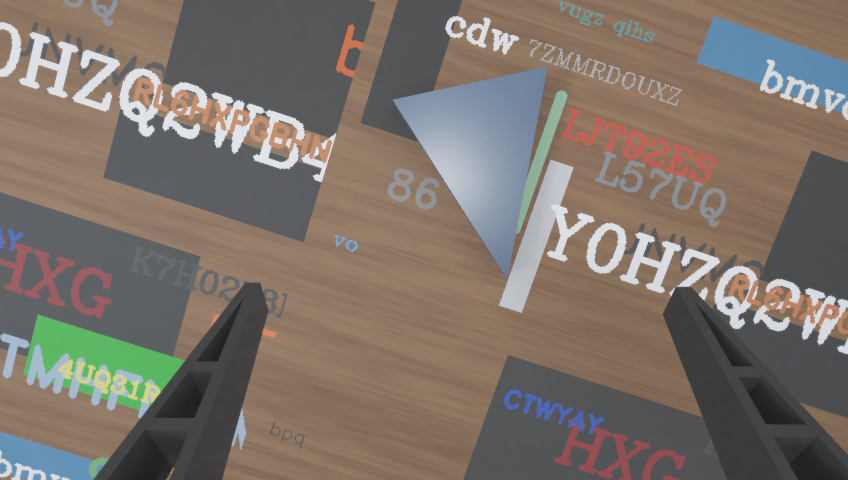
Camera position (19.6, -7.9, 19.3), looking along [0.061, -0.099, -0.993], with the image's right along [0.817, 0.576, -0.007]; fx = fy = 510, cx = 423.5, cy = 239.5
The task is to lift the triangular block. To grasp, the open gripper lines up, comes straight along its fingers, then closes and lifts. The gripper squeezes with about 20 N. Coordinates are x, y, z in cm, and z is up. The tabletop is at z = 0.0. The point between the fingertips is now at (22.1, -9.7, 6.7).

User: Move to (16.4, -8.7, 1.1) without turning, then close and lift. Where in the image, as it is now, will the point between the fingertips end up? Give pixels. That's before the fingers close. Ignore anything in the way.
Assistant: (341, 148)

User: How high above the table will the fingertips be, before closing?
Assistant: 1.1 cm

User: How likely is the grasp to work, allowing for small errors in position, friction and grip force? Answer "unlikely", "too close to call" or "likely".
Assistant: unlikely

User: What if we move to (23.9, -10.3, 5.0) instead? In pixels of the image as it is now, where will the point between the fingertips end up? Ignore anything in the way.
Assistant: (500, 337)

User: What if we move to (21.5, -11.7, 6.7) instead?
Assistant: (404, 346)

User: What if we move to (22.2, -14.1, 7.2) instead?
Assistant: (370, 445)

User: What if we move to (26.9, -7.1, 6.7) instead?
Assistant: (680, 323)

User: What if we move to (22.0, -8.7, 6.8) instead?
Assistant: (488, 267)

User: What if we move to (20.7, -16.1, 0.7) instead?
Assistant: (327, 375)

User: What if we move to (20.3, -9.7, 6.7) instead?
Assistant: (409, 260)
